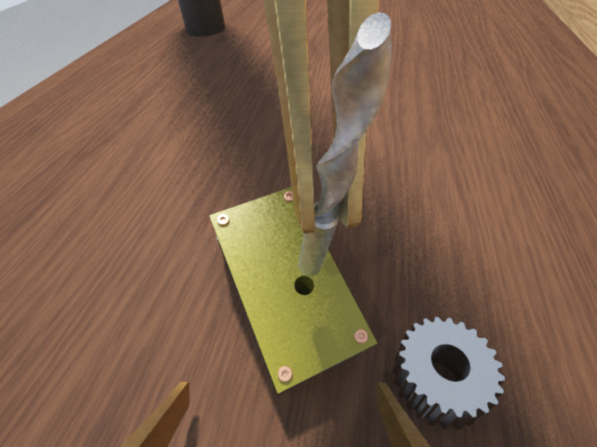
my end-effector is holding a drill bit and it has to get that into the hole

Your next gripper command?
It's lined up and straight, so push it straight in.

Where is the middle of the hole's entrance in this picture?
[304, 285]

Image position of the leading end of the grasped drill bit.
[309, 265]

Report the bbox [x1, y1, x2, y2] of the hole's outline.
[294, 275, 314, 295]

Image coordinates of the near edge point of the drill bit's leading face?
[307, 274]

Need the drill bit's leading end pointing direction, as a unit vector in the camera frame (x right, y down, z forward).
[-0.07, 0.45, 0.89]

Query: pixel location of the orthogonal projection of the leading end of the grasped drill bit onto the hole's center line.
[309, 265]

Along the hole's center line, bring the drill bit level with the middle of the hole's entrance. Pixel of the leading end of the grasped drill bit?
[304, 285]
